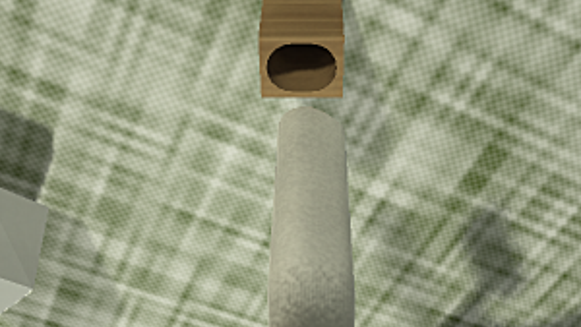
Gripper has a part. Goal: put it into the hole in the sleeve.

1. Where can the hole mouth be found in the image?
(301, 68)
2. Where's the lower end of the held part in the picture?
(311, 120)
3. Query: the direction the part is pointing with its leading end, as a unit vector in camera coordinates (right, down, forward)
[0.00, -0.66, 0.75]
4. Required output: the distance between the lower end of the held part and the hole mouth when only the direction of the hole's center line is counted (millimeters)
18.5 mm
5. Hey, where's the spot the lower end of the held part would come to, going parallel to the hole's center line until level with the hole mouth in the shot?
(311, 73)
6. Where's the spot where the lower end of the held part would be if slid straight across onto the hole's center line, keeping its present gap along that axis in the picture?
(300, 115)
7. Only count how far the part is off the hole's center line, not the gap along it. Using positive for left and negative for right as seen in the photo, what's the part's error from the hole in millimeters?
-2.0 mm
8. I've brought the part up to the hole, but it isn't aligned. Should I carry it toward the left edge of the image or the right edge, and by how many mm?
The left edge, 2.0 mm
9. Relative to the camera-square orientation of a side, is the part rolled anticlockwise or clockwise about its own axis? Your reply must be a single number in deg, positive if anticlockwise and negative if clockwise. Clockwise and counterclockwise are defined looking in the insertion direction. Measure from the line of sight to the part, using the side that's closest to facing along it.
-26
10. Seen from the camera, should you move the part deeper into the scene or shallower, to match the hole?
Shallower
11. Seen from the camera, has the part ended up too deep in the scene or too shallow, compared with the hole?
Too deep
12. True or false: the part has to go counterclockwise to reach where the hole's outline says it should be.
True.
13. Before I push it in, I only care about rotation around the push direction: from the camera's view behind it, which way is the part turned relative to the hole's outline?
Clockwise
